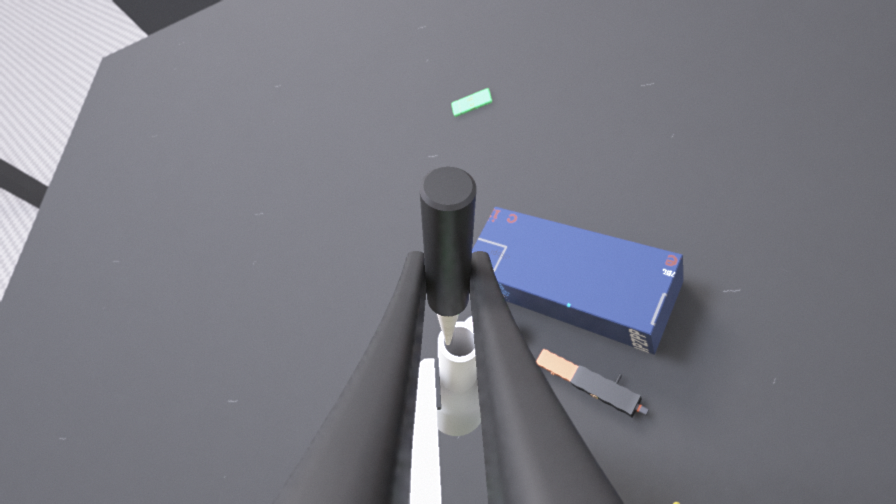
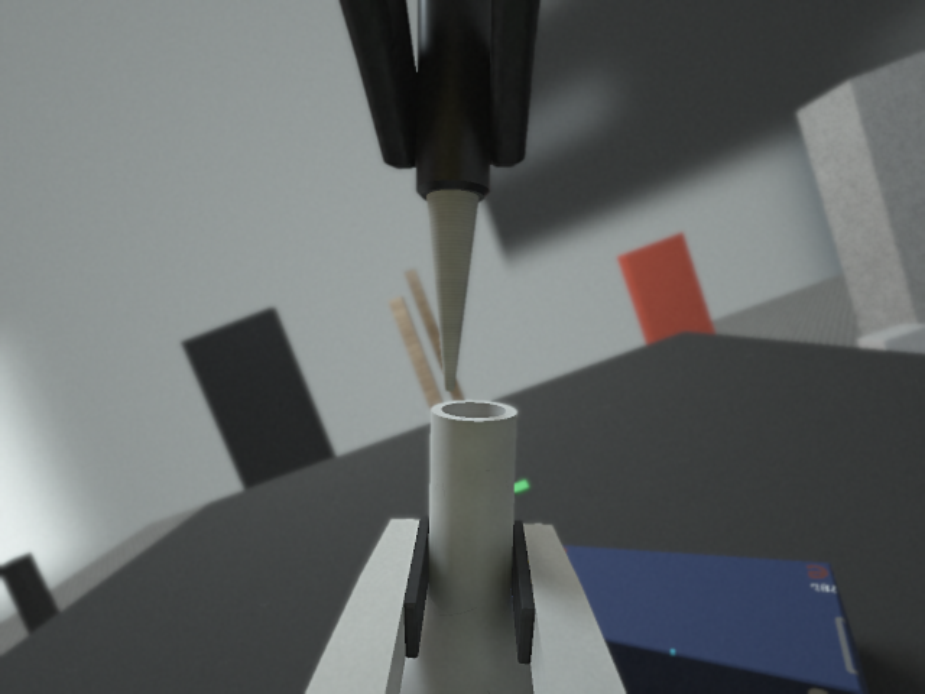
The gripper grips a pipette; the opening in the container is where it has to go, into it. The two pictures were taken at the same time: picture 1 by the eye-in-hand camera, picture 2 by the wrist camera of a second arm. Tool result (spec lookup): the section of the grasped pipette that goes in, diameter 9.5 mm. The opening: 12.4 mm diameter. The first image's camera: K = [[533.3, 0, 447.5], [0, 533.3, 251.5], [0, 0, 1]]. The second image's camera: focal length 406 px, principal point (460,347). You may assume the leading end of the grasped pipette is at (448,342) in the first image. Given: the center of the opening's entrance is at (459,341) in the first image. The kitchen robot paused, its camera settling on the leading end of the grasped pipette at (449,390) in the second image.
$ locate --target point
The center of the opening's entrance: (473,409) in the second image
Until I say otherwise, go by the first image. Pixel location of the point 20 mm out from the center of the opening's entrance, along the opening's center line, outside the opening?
(460,318)

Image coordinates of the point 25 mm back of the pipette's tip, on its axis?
(448,313)

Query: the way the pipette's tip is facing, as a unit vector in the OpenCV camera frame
[0.00, 0.54, 0.84]

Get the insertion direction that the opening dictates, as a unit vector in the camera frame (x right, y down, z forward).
[0.00, 0.54, 0.84]

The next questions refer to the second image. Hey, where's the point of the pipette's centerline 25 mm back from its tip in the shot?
(451,254)

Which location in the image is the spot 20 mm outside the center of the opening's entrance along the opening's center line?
(476,304)

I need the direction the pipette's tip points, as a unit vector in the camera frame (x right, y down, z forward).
[-0.02, 1.00, 0.08]

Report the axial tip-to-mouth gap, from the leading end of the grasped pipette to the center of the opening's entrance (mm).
3.9

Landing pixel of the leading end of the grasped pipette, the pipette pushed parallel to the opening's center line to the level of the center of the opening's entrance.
(449,411)

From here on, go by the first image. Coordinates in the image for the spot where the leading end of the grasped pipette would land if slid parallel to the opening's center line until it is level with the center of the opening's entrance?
(447,346)

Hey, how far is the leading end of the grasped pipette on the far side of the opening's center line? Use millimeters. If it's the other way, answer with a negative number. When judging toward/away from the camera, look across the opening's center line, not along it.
-2.3

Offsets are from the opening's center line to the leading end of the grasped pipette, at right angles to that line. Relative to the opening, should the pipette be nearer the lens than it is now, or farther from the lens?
Farther

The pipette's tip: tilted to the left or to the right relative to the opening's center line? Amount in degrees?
0.1° right

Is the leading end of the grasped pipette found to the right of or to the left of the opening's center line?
Left

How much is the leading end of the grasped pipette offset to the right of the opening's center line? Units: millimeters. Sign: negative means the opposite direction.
-4.4
